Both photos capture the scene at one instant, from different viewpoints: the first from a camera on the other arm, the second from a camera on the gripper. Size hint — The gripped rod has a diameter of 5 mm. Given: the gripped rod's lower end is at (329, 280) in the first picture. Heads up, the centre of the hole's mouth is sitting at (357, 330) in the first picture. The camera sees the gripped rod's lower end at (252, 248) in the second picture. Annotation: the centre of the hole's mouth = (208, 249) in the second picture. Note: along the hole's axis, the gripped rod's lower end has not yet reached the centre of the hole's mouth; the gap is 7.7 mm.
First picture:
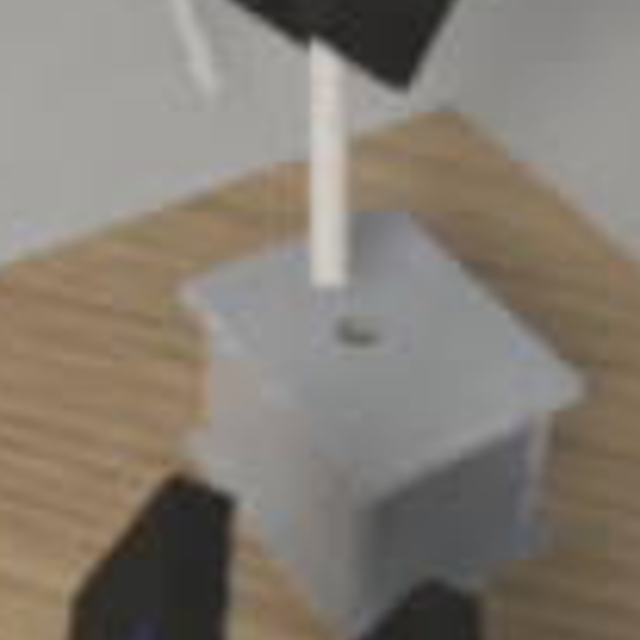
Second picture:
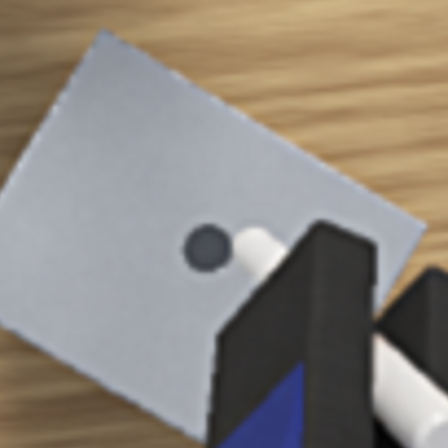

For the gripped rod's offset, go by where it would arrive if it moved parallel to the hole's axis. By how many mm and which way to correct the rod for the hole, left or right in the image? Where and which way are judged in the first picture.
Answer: 4.2 mm right
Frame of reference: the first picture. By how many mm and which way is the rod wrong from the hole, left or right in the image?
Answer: 4.2 mm left
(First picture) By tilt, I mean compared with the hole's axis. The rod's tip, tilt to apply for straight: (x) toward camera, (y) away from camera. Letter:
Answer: y
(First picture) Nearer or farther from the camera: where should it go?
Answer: nearer
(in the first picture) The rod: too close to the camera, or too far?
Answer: Too far
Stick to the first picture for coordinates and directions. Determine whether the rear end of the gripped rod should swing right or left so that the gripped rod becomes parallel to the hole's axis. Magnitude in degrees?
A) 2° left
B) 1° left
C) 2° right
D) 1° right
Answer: C
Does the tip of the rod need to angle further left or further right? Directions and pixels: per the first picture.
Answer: Further left
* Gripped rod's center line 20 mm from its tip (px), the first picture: (329, 142)
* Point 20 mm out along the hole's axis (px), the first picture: (364, 215)
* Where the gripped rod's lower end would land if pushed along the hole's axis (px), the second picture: (244, 244)
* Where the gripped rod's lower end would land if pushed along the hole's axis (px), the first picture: (327, 323)
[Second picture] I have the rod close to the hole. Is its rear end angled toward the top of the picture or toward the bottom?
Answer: Bottom
